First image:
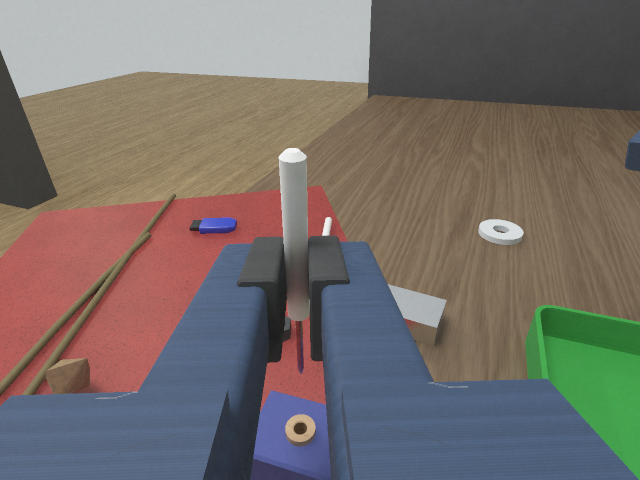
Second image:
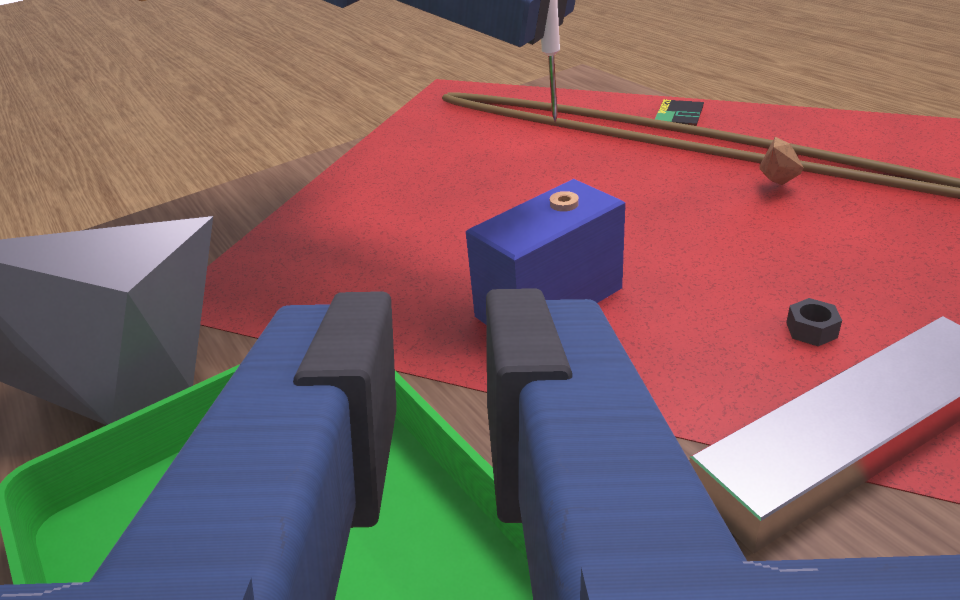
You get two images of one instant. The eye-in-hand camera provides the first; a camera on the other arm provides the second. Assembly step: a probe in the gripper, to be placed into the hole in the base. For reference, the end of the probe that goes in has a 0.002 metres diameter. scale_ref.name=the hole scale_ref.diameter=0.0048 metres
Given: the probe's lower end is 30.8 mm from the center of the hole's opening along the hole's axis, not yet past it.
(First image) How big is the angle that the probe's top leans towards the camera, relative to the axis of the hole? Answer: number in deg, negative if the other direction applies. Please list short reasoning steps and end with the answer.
If it were straight, the probe would be seen about 40° from end-on
It's seen about 39° from end-on
Its top leans 40 - 39 = 1° towards the camera, so its tip points away from the camera
Answer: +1
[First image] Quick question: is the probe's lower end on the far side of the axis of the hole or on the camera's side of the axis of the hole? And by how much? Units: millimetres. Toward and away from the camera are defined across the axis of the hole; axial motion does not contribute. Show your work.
The first image: tip at [301, 373], hole at [300, 427]
The second image: tip at [555, 122], hole at [564, 198]
Let g be the gap along the axis, d the offset away from the first image's camera, and s the offset to the right in the first image
s ≈ 1.5 mm
In the first image it looks 15.4 mm out along the axis: 0.56 g + 0.83 d - 0.01 s = 15.4
In the second image it looks 26.7 mm out along the axis: 0.88 g - 0.19 d - 0.44 s = 26.7
Solving: g = 30.6 mm, d = -2.1 mm
Answer: Camera's side, 2.1 mm
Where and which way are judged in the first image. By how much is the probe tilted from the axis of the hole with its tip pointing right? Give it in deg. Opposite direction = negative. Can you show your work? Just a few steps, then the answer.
Tip at [301, 373]
50 mm back along its center line: [295, 242]
If it were straight, that would be at [292, 238]
The difference has a component of 3.6 px right
At about 4.0 px/mm, that's 3.6 / 4.0 = 0.9 mm
Its top leans asin(0.9 / 50) = 1° that way, so its tip points left
Answer: -1
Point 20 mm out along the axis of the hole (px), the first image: [297, 391]
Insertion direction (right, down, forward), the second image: [0.08, 0.81, 0.59]
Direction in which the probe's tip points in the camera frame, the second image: [0.12, 0.80, 0.59]
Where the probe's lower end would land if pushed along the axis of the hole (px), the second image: [557, 199]
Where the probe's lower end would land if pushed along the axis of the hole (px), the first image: [305, 432]
